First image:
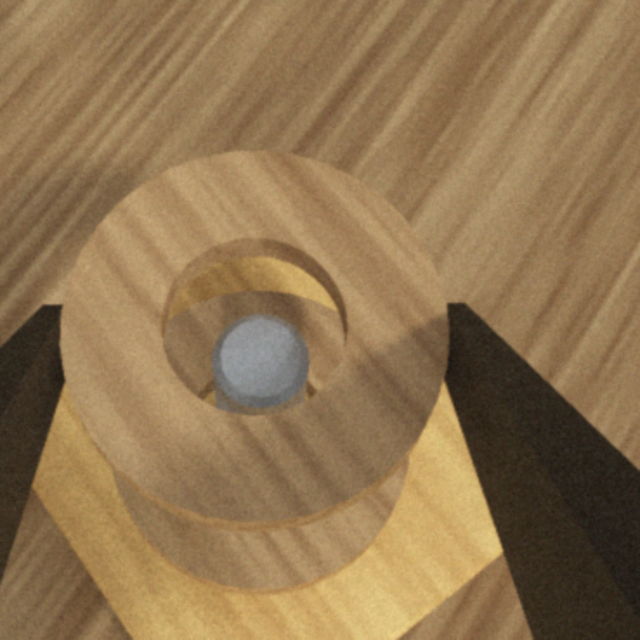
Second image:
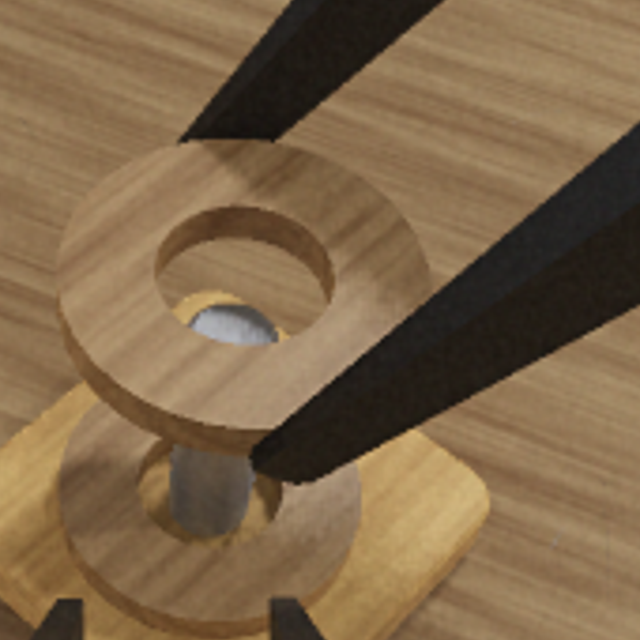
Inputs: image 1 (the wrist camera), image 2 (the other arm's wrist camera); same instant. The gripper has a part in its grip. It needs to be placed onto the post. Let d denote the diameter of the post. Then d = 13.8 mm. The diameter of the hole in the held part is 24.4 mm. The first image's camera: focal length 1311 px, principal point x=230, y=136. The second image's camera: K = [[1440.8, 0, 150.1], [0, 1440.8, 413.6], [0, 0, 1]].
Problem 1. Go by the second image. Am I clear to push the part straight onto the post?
Yes. It's lined up and straight, so guide it straight on.
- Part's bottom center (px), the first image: x=254, y=340
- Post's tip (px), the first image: x=260, y=357
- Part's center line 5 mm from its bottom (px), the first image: x=254, y=328
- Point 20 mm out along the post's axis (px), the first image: x=261, y=309
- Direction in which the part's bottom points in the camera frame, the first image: [0.02, 0.46, 0.89]
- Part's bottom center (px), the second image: x=239, y=304
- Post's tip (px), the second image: x=232, y=334
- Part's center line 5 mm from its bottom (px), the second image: x=243, y=281
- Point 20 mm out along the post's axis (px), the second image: x=246, y=241
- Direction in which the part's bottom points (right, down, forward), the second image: [-0.05, 0.57, 0.82]
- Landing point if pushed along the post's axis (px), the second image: x=234, y=339
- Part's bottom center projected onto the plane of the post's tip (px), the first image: x=254, y=358
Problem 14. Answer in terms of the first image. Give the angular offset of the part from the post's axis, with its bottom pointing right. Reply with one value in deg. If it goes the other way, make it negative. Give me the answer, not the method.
0
